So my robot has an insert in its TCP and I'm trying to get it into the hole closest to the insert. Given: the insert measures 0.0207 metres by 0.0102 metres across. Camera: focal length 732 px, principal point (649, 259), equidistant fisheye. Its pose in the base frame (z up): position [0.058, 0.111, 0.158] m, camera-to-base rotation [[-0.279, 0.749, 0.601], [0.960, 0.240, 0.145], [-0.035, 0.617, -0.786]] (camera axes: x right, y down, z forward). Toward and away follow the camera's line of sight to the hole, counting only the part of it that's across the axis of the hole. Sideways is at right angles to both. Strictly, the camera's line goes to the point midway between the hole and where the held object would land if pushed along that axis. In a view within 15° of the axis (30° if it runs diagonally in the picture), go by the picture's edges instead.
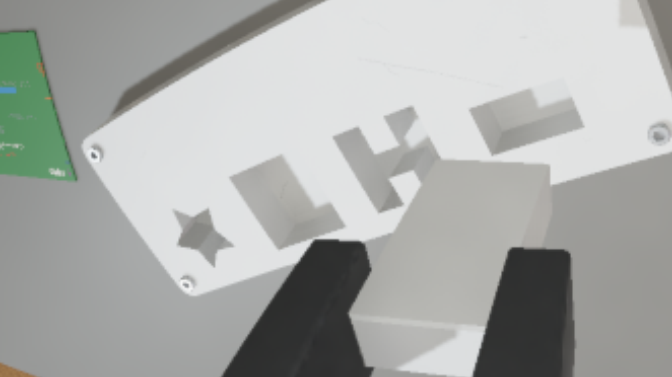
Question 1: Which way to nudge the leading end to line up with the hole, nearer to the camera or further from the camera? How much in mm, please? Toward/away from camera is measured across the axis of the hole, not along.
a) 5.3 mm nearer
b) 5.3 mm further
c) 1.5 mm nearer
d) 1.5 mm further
b
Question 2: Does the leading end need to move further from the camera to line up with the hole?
Yes
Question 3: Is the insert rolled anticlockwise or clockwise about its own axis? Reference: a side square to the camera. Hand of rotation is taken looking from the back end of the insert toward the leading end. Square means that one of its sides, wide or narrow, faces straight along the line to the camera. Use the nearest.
Anticlockwise
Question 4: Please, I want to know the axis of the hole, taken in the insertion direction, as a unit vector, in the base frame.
[0.00, 0.00, -1.00]
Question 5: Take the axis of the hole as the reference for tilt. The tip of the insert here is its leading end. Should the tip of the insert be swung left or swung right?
It should be swung left.
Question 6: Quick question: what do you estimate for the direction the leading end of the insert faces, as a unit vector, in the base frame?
[-0.01, 0.03, -1.00]
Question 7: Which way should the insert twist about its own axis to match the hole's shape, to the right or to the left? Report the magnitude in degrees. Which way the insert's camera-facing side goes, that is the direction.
20.4° left
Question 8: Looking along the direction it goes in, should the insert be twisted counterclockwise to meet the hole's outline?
Yes.
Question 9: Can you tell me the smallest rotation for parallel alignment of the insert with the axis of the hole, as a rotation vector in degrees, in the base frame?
[-2, 0, 0]
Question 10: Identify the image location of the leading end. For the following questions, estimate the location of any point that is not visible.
(495, 184)
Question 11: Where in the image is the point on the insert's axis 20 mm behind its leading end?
(465, 251)
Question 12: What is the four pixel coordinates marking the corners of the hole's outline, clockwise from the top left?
(468, 108), (563, 77), (585, 127), (492, 156)
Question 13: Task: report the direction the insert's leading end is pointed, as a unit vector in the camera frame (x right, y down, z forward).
[0.07, -0.61, 0.79]
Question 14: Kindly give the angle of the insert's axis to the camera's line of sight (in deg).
35.6
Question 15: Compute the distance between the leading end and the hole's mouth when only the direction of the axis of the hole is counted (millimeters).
36.3
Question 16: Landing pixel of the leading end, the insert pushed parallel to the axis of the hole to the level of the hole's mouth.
(529, 96)
